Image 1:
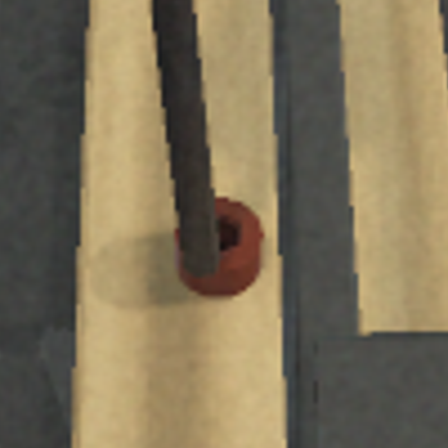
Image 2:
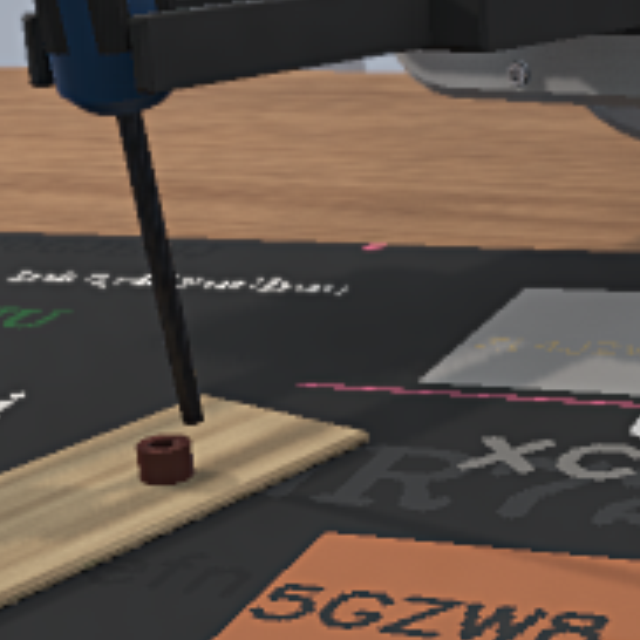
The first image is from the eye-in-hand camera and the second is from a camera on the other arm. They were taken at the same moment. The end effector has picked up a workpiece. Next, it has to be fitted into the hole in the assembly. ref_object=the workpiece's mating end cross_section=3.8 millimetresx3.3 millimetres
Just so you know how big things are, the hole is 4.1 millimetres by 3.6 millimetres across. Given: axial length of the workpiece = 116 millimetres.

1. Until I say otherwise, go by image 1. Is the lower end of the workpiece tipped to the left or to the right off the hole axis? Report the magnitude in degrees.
5 degrees right
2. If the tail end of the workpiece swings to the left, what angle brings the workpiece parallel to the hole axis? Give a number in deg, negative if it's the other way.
-5
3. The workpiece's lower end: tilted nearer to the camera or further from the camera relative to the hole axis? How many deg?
10 degrees nearer
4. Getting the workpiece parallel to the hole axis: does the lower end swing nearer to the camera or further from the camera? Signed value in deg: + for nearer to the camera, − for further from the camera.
-10
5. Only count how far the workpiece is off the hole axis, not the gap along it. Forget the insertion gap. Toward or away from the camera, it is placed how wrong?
Too much toward the camera
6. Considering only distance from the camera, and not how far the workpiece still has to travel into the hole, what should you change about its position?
Move it farther from the camera
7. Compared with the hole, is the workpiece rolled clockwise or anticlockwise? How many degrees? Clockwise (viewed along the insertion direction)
Can't tell exactly from this view: probably between 33 degrees clockwise and 0 degrees. I'd look again from closer, or from another side.
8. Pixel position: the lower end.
[202, 265]
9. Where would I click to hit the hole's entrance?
[219, 233]
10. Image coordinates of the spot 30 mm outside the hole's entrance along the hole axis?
[226, 52]
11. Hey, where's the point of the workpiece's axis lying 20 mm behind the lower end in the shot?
[185, 120]
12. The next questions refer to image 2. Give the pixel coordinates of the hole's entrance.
[163, 443]
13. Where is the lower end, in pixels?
[193, 420]
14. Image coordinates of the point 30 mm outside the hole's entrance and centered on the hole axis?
[140, 259]
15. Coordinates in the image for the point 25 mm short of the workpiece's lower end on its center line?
[164, 280]
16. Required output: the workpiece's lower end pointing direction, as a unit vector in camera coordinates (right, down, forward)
[0.10, 0.83, 0.54]
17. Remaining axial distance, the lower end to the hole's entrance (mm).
2 mm
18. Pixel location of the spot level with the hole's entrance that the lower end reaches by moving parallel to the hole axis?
[195, 435]
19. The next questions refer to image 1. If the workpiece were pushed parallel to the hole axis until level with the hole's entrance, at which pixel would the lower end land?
[201, 278]
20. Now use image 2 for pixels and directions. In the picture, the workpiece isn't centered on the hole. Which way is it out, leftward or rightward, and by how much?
Rightward, 5 mm
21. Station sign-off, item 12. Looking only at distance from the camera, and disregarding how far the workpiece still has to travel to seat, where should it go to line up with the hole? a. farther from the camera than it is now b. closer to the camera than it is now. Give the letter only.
b
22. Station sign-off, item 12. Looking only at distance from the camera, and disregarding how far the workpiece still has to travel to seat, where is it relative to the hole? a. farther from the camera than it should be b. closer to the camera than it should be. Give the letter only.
a
